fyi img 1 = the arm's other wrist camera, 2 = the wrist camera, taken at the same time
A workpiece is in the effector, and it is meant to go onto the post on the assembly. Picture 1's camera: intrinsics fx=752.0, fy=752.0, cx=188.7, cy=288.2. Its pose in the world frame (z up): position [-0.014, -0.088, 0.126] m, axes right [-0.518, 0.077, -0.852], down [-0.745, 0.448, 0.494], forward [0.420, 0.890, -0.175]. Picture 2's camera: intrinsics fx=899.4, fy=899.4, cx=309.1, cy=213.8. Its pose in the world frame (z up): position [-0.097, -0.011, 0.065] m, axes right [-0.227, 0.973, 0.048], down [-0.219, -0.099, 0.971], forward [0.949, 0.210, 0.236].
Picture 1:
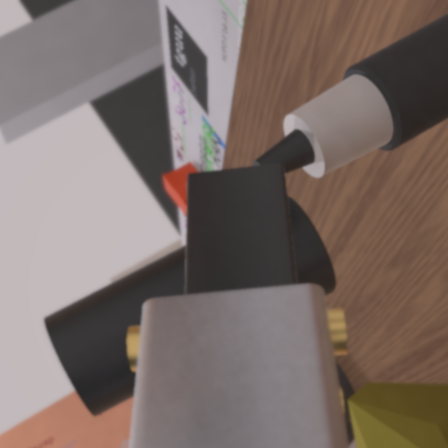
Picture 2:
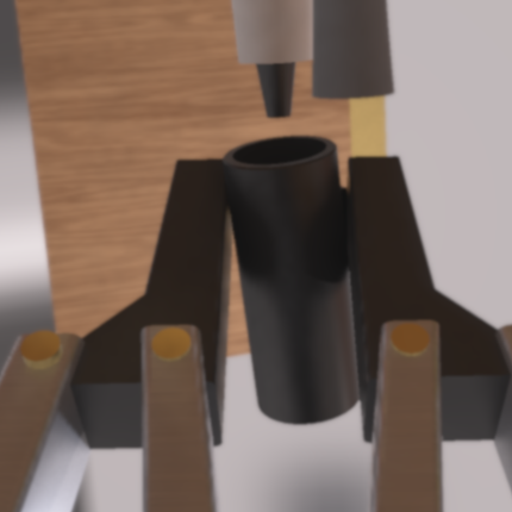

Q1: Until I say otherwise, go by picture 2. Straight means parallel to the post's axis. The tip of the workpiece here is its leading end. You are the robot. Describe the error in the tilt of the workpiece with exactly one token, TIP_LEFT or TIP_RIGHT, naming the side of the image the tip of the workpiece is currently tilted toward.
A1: TIP_LEFT

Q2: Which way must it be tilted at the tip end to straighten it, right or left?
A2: right

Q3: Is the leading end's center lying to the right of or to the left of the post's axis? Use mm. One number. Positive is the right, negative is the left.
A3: -0.2

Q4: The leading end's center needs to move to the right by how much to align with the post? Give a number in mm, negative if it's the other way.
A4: 0.2

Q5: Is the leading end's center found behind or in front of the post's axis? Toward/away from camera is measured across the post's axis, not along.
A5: In front

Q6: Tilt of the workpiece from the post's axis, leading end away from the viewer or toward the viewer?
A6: Toward

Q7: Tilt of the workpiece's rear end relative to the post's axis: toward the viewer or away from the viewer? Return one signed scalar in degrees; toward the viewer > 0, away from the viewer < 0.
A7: -6

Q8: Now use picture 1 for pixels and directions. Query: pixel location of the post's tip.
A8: [259, 171]

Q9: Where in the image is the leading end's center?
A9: [308, 242]

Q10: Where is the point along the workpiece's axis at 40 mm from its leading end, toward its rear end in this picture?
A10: [75, 363]

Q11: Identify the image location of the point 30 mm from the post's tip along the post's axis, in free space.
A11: [104, 258]

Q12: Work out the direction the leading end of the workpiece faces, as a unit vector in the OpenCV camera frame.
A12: [0.89, -0.46, 0.06]

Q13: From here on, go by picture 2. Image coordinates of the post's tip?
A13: [278, 116]

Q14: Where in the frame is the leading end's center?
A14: [279, 150]

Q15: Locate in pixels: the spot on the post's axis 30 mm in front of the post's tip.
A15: [288, 291]

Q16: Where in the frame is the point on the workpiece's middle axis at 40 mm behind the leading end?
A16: [308, 390]

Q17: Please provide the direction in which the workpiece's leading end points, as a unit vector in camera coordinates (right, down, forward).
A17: [-0.11, -0.94, -0.34]

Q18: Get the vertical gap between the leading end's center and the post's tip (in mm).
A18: 2.6 mm

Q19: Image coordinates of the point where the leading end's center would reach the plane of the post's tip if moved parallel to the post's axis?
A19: [278, 132]

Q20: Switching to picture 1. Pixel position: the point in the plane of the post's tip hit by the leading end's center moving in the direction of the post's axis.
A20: [322, 234]

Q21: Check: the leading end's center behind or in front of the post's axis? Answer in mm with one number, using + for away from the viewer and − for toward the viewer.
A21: -11.1
